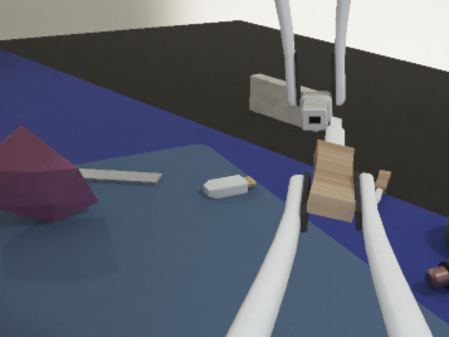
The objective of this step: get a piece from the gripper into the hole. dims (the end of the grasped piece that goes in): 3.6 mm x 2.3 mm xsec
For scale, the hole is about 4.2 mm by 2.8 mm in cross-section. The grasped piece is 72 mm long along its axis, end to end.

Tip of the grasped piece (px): [335, 120]
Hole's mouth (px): [314, 120]
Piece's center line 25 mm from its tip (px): [334, 142]
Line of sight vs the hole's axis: 16°
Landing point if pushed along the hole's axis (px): [335, 120]
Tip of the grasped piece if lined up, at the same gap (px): [314, 120]

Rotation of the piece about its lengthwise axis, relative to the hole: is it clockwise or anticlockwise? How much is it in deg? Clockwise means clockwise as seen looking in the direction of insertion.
Unclear from this view: probably between 39° clockwise and 9° clockwise. A closer look or another angle would help.

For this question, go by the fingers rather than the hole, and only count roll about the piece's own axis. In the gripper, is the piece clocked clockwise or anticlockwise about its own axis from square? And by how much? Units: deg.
Can't tell exactly from this view: somewhere between 27° clockwise and 3° anticlockwise. A closer look or another angle would help.
